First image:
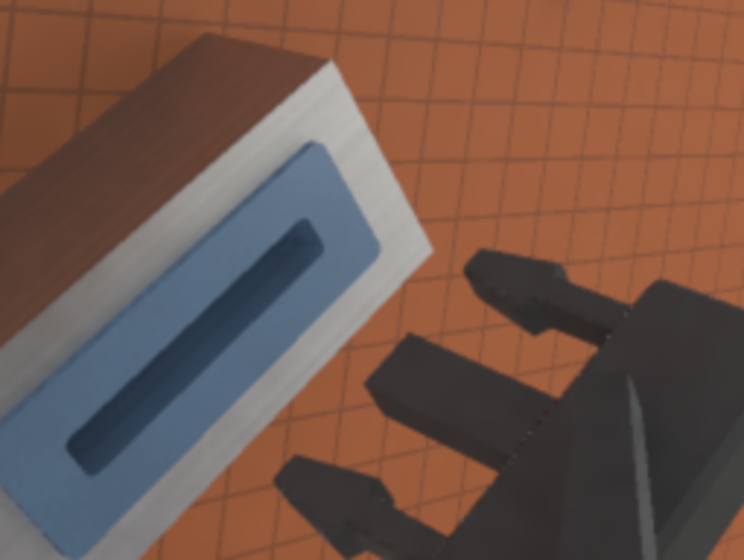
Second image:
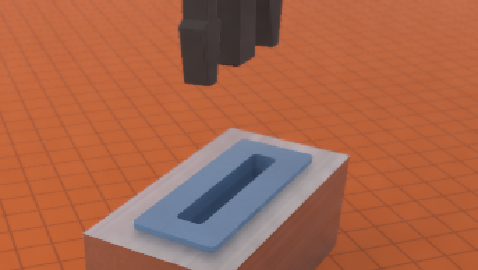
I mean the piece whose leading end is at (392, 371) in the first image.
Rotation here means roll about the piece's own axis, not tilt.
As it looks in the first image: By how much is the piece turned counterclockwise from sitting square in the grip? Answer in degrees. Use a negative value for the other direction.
3
